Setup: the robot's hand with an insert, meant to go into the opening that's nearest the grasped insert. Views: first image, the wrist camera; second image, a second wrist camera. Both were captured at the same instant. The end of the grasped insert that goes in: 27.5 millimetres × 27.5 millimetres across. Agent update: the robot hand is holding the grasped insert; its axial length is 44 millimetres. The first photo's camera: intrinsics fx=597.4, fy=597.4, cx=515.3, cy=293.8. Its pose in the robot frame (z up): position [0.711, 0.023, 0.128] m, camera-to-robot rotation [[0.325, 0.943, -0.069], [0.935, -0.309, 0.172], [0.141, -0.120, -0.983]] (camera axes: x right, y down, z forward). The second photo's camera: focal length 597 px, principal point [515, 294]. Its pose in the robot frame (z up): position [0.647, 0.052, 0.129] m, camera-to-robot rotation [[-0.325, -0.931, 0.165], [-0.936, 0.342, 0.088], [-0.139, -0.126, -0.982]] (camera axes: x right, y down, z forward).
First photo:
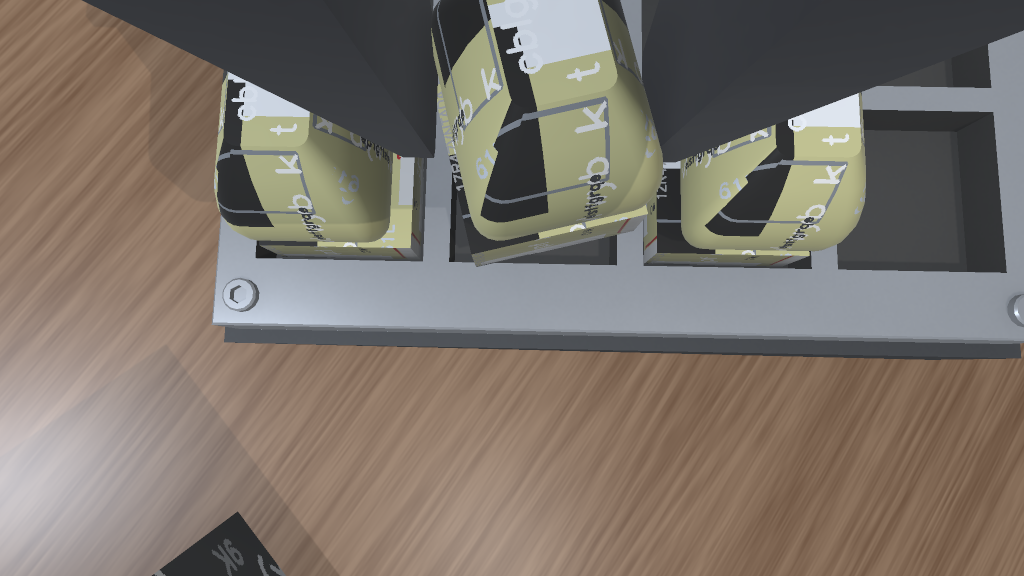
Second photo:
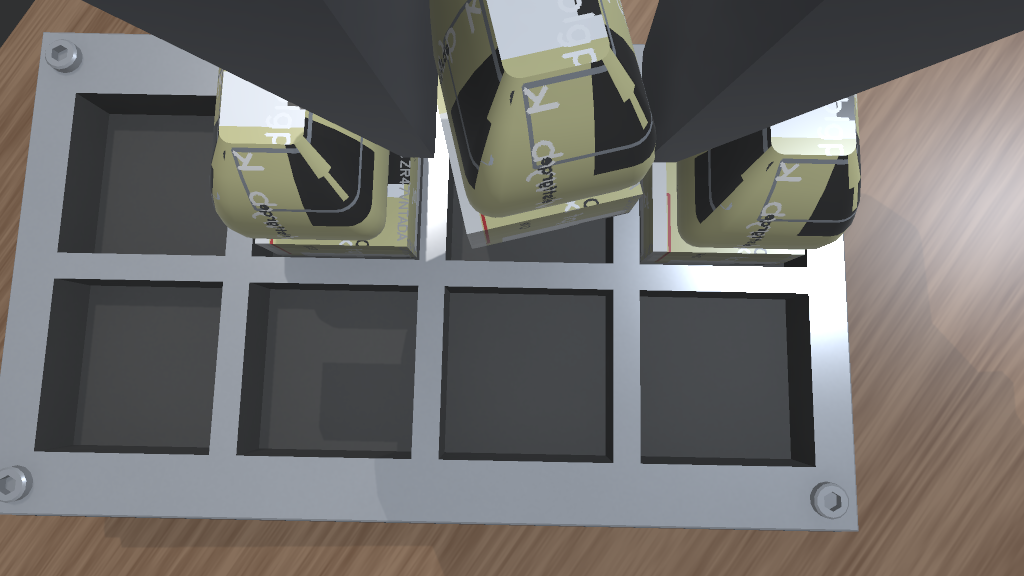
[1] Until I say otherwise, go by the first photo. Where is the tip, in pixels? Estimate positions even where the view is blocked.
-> [536, 175]
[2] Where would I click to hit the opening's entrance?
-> [534, 182]
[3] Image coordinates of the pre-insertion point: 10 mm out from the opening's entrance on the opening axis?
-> [536, 164]
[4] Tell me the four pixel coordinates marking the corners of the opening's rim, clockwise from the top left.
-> [454, 102], [617, 105], [617, 265], [449, 262]
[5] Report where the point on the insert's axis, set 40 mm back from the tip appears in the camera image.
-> [548, 56]
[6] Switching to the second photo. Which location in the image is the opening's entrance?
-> [530, 180]
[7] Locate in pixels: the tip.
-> [531, 158]
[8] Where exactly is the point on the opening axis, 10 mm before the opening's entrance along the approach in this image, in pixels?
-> [532, 162]
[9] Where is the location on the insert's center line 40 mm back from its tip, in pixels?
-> [542, 29]
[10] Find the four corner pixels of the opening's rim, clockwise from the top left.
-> [451, 100], [613, 103], [613, 263], [445, 260]
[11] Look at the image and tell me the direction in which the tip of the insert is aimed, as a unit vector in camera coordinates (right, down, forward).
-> [0.00, 0.12, 0.99]
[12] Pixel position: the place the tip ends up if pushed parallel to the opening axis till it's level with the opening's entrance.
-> [530, 173]
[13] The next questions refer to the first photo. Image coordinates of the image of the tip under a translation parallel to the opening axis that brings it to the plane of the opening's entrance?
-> [534, 189]
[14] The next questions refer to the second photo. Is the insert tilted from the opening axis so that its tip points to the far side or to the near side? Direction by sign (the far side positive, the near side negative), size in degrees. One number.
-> 0
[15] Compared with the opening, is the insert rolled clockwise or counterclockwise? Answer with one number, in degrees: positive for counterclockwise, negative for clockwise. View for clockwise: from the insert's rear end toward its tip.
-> 14
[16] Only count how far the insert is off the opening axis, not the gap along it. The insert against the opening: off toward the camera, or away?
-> away
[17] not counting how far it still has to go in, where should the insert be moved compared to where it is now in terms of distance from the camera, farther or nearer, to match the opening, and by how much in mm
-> nearer, 1 mm
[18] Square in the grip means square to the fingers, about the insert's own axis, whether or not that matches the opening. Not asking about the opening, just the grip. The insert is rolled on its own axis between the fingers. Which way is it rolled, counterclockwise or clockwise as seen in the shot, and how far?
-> Counterclockwise, 14°
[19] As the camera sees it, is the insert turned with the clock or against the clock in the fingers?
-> against
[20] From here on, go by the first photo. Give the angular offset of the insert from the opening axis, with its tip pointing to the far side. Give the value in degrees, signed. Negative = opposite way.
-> 0
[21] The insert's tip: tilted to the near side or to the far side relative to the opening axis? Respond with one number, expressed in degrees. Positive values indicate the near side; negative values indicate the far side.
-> 0
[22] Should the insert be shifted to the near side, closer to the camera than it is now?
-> No
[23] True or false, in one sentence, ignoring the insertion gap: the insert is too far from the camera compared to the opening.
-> False, it is not too far from the camera.
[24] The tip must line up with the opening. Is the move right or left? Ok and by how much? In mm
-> 0 mm
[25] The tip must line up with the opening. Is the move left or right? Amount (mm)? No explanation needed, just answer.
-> 0 mm
